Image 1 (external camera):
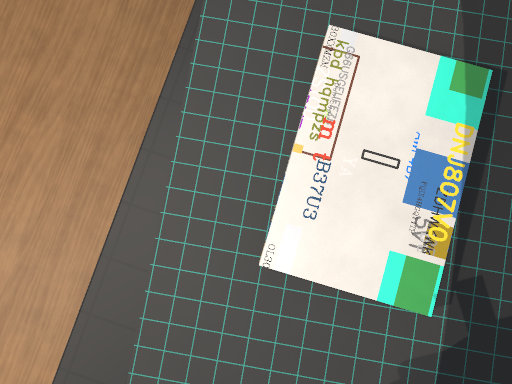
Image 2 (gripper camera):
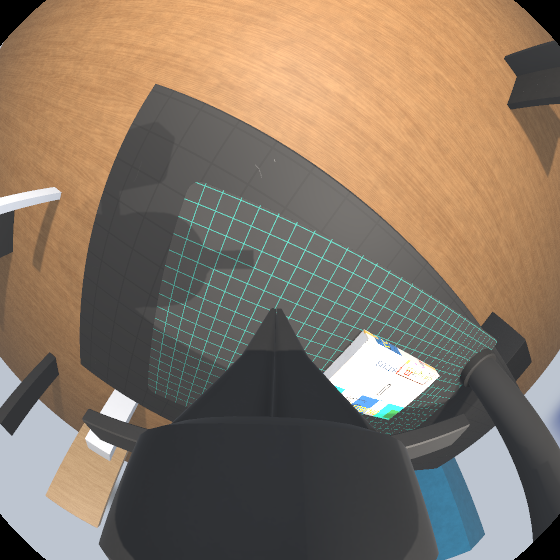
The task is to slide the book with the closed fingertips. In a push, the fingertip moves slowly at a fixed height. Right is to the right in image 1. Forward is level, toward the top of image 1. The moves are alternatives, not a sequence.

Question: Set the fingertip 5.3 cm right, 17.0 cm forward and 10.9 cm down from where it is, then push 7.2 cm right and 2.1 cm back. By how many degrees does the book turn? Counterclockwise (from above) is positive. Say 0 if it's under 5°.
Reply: 24

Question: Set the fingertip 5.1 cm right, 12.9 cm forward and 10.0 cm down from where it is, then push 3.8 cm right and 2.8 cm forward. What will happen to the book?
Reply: It slides, and turns counterclockwise by about 10° (seen from above).

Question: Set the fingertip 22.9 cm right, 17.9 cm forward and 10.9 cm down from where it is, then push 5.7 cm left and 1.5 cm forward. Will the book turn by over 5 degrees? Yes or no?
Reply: No

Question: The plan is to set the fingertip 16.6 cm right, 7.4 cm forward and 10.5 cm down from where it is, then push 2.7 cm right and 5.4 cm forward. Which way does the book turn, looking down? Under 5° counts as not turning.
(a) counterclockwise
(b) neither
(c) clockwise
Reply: a

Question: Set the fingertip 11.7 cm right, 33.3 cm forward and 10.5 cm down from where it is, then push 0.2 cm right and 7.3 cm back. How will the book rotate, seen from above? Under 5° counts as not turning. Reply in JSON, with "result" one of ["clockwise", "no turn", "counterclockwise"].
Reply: {"result": "counterclockwise"}
